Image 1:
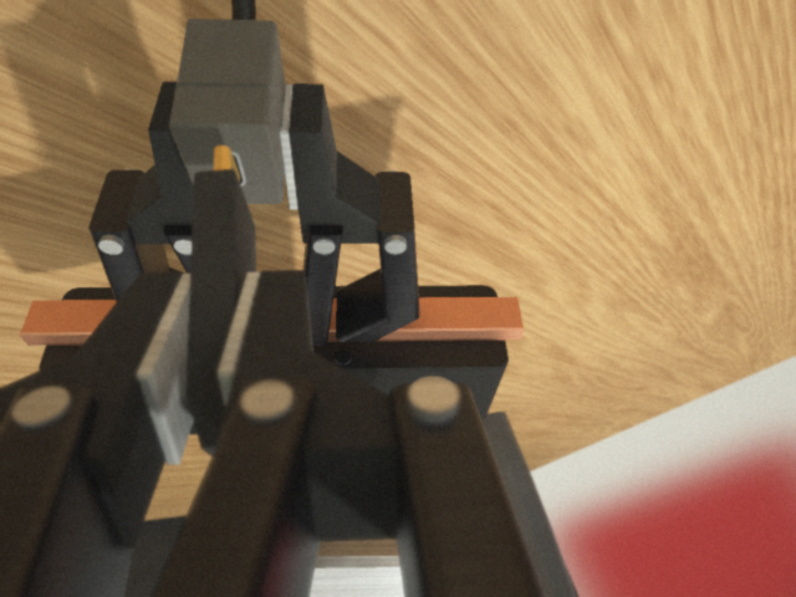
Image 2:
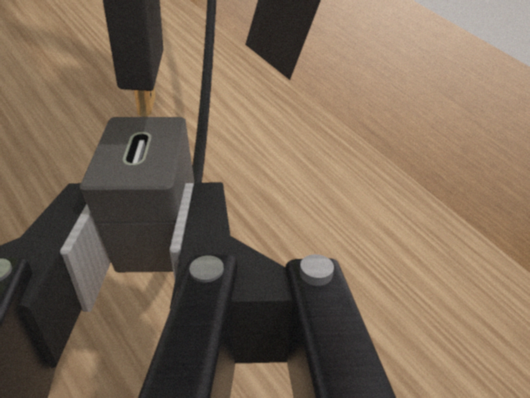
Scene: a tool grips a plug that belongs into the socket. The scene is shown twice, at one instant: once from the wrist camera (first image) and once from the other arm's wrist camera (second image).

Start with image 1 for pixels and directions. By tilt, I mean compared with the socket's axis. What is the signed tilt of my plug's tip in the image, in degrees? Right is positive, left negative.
-5°

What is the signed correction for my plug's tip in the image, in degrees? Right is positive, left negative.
5°

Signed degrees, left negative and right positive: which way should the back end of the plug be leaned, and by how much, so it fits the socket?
-5°

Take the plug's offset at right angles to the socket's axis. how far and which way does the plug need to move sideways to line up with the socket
0.7 mm right

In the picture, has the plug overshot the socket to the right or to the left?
It has overshot to the left.

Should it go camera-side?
No.

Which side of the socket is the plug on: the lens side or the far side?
the lens side
